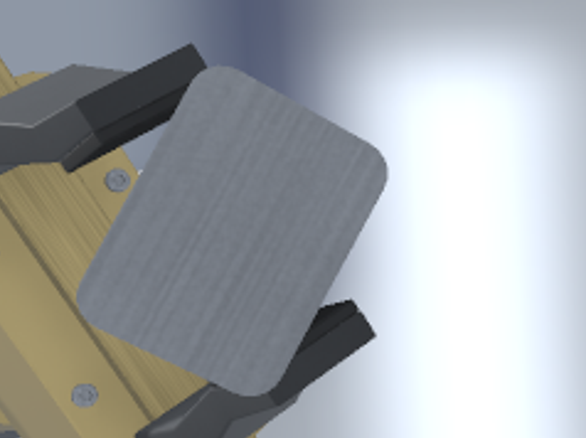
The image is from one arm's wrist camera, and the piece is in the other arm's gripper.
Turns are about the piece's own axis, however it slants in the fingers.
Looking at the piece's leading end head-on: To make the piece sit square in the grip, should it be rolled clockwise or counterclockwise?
clockwise

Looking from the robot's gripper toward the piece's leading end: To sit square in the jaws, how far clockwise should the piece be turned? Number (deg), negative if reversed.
-30

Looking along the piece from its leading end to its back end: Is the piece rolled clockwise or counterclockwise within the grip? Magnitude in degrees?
30° counterclockwise

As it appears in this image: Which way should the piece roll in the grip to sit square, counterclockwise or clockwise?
clockwise
